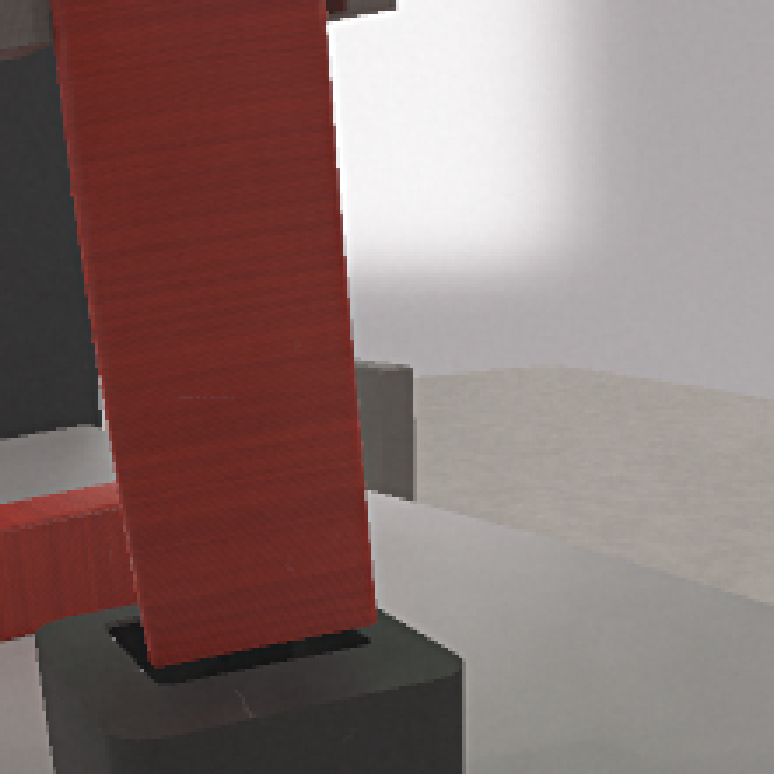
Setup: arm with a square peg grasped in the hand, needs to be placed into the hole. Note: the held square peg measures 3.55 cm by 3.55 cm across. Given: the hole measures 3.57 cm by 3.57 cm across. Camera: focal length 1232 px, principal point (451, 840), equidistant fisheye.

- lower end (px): (248, 602)
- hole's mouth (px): (230, 632)
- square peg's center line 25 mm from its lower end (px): (228, 457)
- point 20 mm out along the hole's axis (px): (223, 519)

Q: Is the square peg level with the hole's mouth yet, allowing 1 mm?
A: no
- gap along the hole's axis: 7.5 mm
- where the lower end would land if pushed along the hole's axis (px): (251, 645)

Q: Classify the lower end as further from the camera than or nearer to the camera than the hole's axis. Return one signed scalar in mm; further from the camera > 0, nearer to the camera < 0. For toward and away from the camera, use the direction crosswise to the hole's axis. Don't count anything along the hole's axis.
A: -7.6

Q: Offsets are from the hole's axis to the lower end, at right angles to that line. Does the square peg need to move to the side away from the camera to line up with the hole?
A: Yes

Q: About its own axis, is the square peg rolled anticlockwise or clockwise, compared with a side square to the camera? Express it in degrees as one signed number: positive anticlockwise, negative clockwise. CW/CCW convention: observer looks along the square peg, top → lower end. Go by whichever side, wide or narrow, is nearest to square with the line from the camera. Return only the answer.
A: 6

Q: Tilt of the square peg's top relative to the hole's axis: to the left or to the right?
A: left

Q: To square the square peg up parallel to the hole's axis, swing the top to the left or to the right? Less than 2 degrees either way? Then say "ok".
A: right

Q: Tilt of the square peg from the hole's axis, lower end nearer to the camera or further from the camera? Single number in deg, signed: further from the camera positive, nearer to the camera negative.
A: 6

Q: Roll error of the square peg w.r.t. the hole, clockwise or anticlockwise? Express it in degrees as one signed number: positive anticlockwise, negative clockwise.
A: -12
